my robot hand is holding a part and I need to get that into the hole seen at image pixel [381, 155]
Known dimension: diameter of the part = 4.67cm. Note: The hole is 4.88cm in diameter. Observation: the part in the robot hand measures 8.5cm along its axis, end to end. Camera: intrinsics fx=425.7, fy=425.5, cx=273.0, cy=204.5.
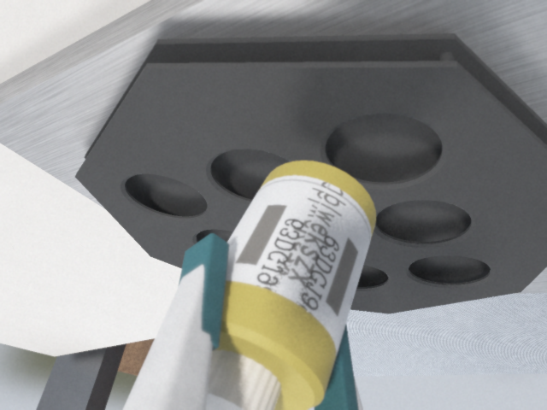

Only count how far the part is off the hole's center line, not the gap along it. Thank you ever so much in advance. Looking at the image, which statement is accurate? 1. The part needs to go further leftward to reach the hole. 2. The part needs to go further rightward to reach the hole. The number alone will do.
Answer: 2
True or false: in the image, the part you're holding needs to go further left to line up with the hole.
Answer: False
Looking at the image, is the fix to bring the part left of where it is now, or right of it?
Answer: The fix is to bring it right.
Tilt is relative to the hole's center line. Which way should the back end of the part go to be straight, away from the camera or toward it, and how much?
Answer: Away from the camera, 15 degrees.
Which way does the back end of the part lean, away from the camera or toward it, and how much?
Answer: Toward the camera, 15 degrees.
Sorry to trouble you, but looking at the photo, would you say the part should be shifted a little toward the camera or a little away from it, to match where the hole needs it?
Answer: away
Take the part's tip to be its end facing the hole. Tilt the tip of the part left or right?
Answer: Left
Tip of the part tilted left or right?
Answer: Right
